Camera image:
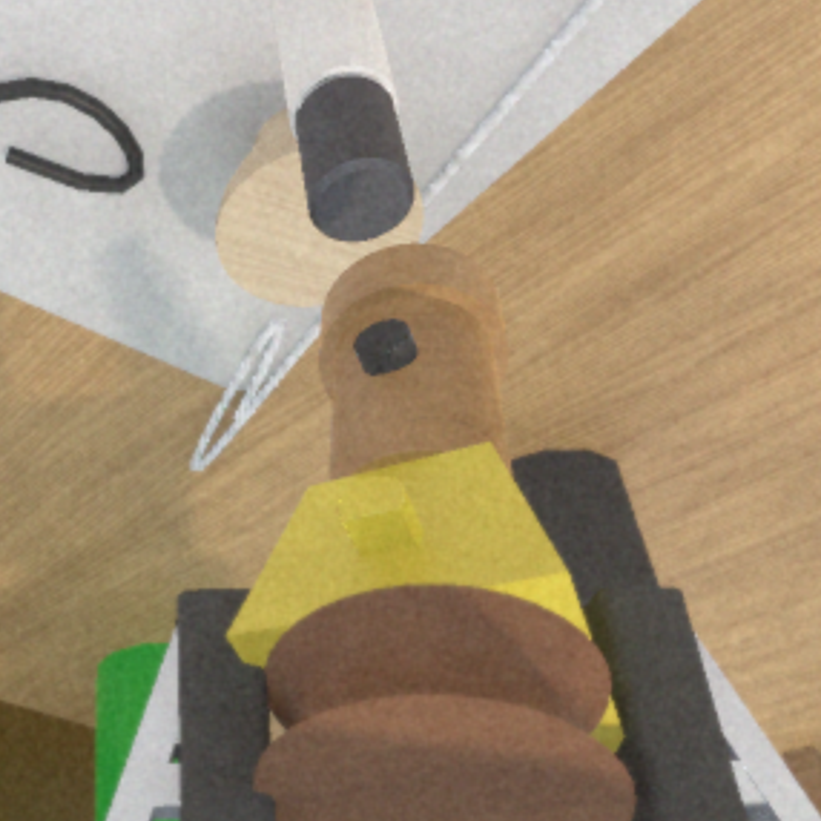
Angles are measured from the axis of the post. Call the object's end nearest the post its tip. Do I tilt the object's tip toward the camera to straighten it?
Yes.

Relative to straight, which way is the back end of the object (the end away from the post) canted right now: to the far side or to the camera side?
Camera side

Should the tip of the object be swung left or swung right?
It should be swung left.

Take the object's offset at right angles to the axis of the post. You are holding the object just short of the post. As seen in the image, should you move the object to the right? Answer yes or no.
No

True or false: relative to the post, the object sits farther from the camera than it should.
False
